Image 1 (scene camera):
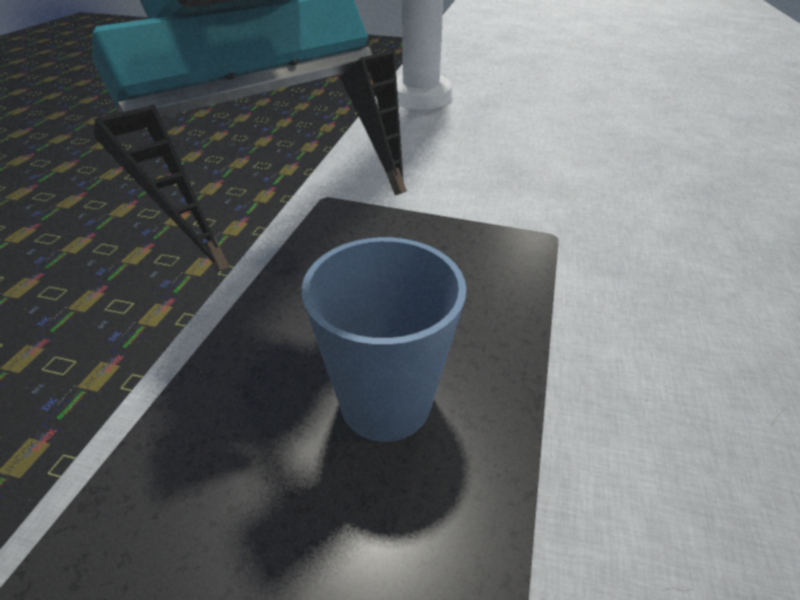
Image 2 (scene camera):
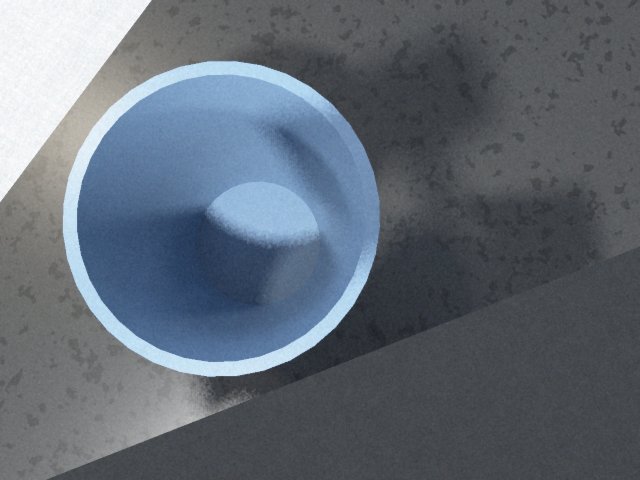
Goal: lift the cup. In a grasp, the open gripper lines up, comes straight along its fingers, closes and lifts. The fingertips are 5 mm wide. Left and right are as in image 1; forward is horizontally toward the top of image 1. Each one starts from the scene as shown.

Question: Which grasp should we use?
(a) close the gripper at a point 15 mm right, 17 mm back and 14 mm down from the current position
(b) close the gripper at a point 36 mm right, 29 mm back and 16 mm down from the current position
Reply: (b)
